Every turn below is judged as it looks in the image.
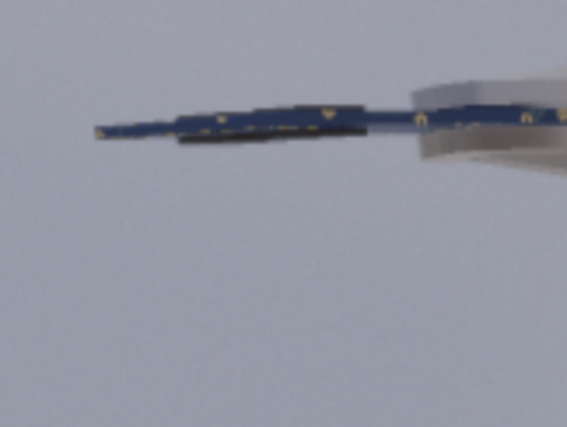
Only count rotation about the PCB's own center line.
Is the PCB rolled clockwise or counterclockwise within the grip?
clockwise
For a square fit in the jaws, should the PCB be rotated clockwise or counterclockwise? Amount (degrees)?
7 deg counterclockwise
